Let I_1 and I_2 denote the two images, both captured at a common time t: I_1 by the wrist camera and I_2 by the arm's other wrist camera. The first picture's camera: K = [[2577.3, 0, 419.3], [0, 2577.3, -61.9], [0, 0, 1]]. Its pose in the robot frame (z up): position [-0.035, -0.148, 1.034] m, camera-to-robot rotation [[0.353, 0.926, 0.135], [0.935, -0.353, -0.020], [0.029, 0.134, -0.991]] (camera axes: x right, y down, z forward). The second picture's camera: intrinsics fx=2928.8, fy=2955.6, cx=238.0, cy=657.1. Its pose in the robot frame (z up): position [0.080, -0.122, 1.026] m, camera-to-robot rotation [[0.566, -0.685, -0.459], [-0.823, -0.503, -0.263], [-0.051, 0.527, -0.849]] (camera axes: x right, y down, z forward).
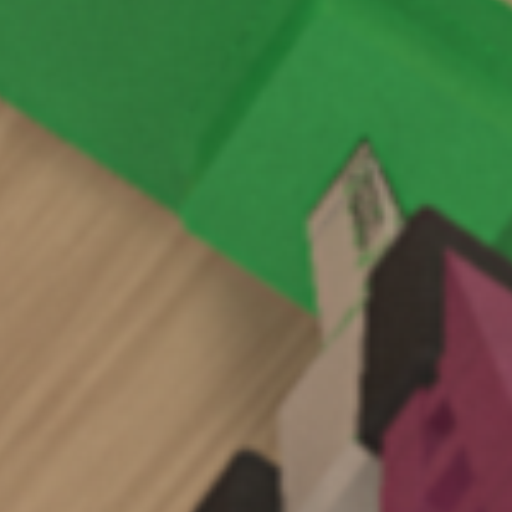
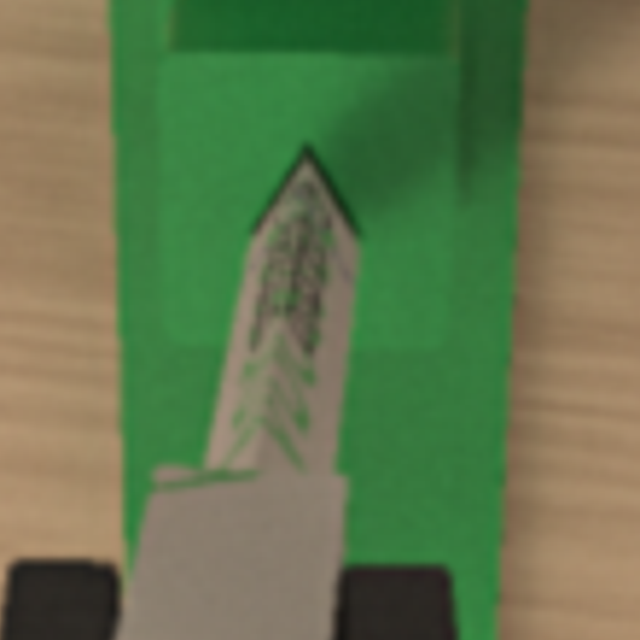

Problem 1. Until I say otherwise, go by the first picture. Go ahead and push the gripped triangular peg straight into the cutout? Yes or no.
No. Swing the gripped triangular peg's rear end 2 degrees to the left, pivoting on its tip. Then slide it straight in.

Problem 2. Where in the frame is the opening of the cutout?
(360,192)

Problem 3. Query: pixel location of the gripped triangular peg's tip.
(359,195)

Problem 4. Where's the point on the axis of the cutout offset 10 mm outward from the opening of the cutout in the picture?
(361,223)

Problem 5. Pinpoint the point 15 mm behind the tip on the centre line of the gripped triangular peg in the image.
(369,242)

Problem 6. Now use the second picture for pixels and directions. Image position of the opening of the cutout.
(306,204)

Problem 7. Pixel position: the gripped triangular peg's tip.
(306,214)

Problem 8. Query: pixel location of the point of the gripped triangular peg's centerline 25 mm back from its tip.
(281,364)

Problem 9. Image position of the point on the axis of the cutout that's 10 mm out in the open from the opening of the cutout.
(302,264)

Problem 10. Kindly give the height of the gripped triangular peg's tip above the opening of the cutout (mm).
1.4

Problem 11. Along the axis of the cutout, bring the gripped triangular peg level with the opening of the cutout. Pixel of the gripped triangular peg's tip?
(306,206)

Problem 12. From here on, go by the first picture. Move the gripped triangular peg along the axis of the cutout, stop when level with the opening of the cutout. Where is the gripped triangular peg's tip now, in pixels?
(359,191)
